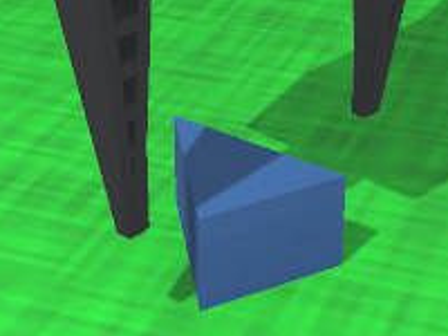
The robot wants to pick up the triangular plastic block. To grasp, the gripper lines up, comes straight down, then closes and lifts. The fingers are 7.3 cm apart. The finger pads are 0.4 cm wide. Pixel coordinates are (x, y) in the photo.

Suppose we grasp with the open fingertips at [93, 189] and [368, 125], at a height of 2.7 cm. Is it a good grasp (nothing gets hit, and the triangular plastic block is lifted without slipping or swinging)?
No
